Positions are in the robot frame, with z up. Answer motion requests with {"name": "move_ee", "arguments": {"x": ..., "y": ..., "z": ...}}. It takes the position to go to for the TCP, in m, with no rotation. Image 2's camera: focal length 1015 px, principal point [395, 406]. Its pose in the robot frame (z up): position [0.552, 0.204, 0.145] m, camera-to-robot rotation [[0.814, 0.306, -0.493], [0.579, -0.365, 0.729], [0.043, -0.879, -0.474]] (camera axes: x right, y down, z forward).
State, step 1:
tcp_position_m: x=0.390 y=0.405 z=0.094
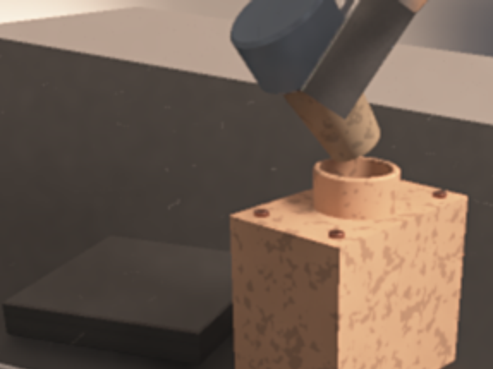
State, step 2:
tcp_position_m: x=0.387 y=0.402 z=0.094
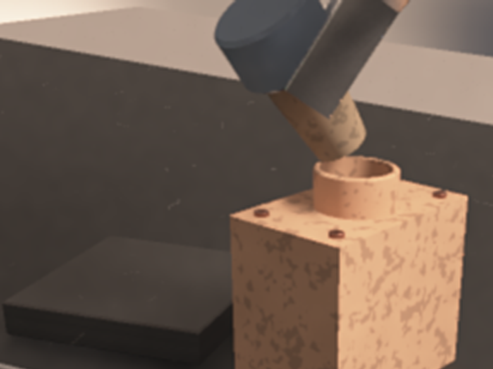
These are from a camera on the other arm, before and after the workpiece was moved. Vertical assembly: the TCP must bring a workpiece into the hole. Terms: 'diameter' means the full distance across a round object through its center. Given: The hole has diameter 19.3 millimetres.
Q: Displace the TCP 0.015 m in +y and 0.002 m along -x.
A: {"name": "move_ee", "arguments": {"x": 0.385, "y": 0.417, "z": 0.094}}
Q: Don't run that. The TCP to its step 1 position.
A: {"name": "move_ee", "arguments": {"x": 0.390, "y": 0.405, "z": 0.094}}
